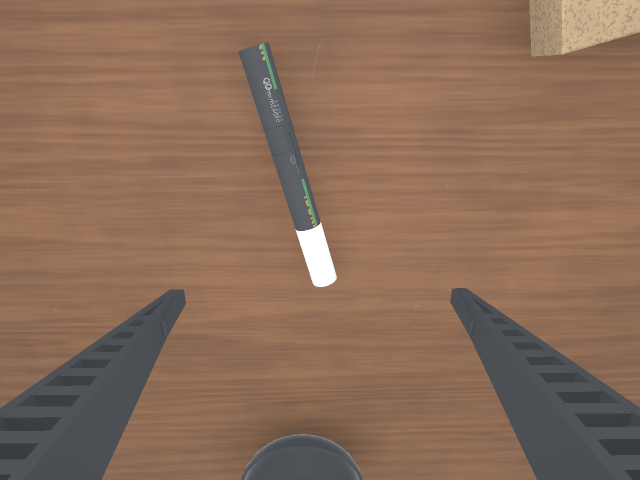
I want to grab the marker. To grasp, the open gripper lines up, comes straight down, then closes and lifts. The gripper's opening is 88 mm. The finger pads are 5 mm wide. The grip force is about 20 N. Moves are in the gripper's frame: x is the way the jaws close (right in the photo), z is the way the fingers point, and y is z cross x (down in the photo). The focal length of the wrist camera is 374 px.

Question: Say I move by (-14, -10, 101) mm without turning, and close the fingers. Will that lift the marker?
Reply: No

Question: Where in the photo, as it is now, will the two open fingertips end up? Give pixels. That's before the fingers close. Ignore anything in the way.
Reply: (215, 182) and (371, 181)

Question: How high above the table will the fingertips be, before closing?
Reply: 14 mm

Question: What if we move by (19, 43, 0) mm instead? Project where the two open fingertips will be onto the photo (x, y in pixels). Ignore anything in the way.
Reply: (253, 392) and (485, 391)

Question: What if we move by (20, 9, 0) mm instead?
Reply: (248, 318) and (505, 316)
